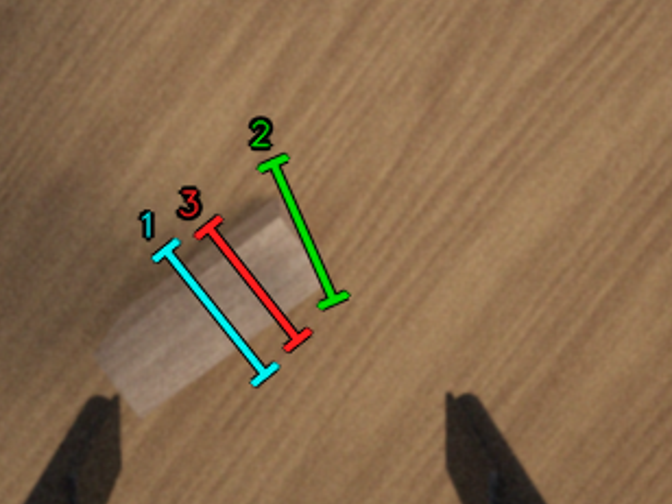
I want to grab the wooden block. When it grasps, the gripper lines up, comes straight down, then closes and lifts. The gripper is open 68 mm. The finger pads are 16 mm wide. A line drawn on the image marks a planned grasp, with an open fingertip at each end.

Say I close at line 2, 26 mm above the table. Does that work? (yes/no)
yes
